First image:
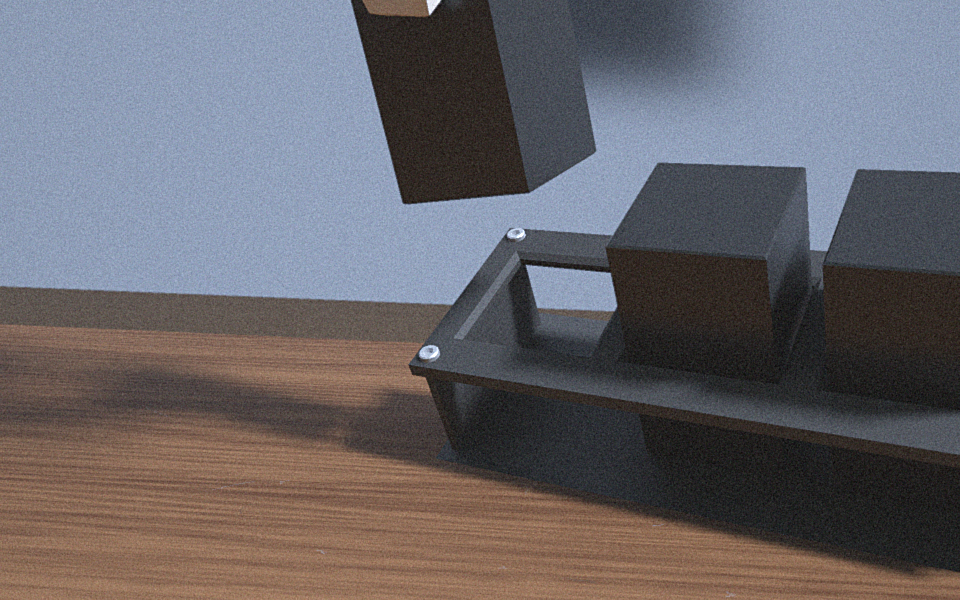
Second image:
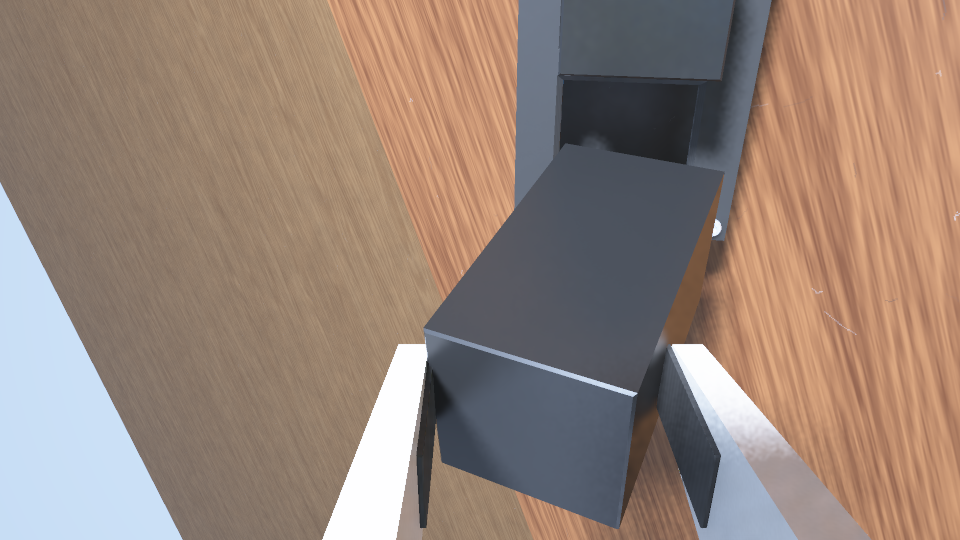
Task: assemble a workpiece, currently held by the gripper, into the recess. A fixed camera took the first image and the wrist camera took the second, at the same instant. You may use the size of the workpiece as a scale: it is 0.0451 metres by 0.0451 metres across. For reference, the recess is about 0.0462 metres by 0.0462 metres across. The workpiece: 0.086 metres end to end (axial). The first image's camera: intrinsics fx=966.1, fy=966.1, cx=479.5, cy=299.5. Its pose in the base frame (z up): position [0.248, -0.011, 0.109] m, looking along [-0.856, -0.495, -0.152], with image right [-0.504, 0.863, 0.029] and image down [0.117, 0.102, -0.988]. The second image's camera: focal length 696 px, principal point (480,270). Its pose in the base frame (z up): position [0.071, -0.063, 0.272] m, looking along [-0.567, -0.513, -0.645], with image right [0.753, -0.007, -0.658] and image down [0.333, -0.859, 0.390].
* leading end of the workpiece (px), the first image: (501,178)
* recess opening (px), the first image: (550,299)
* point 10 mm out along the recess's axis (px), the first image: (544,276)
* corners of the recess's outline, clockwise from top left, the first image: (518,254), (636,265), (586,352), (461,335)
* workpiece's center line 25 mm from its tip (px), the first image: (483,99)
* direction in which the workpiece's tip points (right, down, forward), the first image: [0.22, 0.93, 0.30]
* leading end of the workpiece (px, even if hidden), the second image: (635,222)
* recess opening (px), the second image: (623,148)
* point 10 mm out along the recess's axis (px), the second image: (624,158)
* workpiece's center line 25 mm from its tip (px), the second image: (609,270)
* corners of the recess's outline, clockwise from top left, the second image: (562,81), (700,86), (680,210), (556,202)
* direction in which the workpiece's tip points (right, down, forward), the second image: [0.43, -0.58, 0.69]
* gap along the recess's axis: 50 mm
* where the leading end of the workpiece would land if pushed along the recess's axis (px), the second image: (631,159)
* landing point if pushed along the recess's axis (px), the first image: (535,304)
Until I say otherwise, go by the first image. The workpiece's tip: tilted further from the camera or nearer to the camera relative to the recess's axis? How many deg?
18° nearer
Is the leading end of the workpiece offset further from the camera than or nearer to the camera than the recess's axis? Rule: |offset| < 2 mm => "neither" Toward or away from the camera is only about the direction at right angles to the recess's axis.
neither
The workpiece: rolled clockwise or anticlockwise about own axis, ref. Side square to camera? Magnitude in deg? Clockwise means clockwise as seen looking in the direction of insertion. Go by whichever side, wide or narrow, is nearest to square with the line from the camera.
33° clockwise
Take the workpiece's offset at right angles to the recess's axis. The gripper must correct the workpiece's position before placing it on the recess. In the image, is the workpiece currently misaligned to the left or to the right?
To the left
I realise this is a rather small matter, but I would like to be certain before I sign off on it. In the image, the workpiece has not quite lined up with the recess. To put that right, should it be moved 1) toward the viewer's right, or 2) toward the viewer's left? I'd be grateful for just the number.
1
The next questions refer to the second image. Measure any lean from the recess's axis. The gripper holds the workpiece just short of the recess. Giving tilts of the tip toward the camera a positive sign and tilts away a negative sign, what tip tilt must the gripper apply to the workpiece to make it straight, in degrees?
-6°
